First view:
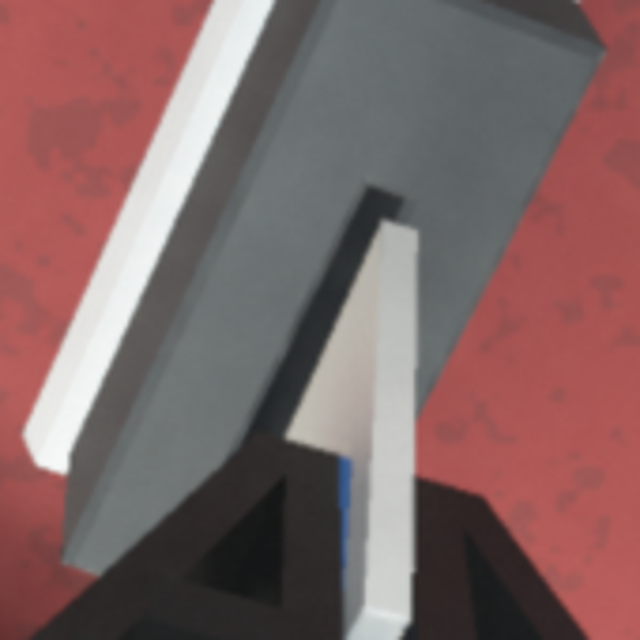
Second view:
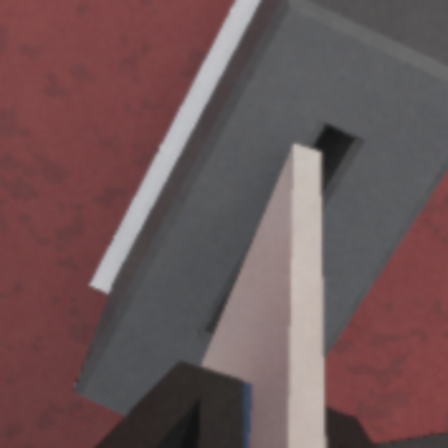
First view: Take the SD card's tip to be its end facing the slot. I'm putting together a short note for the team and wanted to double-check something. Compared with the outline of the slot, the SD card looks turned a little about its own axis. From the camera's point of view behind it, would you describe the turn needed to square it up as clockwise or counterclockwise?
Clockwise

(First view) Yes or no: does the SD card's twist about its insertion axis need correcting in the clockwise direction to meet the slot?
Yes

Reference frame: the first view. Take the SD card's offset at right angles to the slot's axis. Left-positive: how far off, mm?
-1.3 mm

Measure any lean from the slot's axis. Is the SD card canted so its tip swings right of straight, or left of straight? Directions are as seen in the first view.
Right

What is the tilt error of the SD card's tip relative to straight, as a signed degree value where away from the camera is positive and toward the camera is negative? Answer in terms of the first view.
-6°

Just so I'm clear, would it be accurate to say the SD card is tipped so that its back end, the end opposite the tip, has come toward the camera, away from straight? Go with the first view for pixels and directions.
No

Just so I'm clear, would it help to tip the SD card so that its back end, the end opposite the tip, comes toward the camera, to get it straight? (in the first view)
Yes
